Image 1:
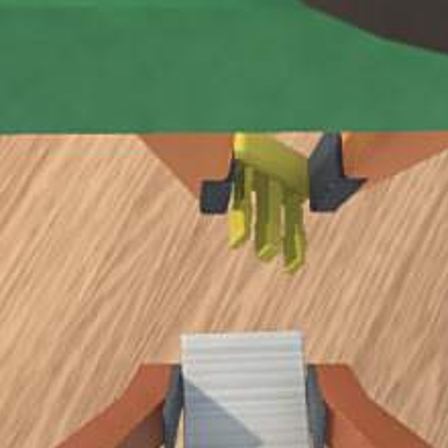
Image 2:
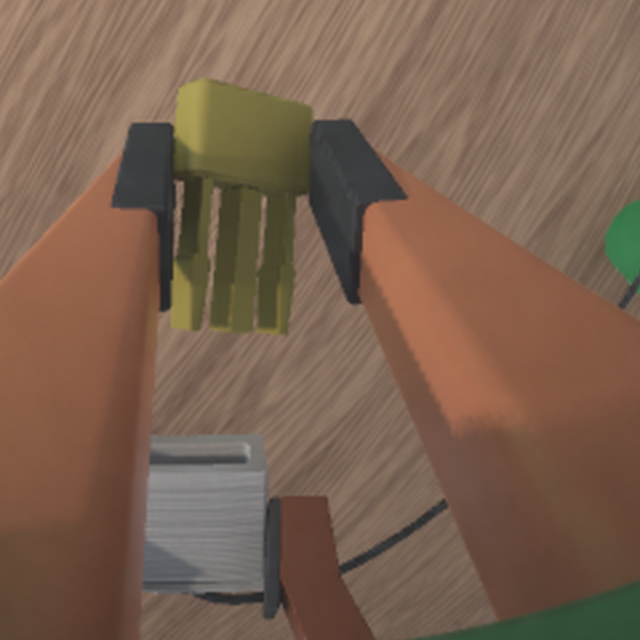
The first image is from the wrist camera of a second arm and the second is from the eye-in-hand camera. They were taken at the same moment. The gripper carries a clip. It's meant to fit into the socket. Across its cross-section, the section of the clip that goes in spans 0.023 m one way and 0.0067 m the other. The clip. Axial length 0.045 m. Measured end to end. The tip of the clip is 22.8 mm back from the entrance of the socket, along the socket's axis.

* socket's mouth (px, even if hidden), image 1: (241, 337)
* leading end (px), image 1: (268, 255)
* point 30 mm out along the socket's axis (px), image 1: (235, 223)
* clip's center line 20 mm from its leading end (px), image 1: (268, 202)
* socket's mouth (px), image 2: (181, 453)
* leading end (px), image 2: (230, 332)
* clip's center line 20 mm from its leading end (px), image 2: (238, 224)
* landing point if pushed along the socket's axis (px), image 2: (230, 436)
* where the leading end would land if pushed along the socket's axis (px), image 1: (273, 339)

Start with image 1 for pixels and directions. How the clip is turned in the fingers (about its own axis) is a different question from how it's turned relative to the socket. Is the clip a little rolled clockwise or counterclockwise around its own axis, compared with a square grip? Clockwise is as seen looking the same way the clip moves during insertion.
counterclockwise

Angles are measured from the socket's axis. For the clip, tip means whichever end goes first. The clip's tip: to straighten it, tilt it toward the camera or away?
Away, by 24°.

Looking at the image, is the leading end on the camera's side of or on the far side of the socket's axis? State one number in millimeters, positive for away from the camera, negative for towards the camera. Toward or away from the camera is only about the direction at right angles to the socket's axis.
6.6

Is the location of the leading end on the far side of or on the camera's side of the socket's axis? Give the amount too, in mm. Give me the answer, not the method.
6.6 mm to the far side

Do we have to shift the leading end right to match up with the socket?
no

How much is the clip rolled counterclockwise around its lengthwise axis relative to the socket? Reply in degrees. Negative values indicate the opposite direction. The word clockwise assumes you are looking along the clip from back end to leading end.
31

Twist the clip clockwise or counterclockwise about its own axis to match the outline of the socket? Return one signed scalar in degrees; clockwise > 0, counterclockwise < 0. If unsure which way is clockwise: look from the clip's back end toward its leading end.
31

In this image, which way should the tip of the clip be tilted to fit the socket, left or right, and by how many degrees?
Right, 3 degrees

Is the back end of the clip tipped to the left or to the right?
right

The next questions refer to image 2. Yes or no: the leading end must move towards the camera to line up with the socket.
yes
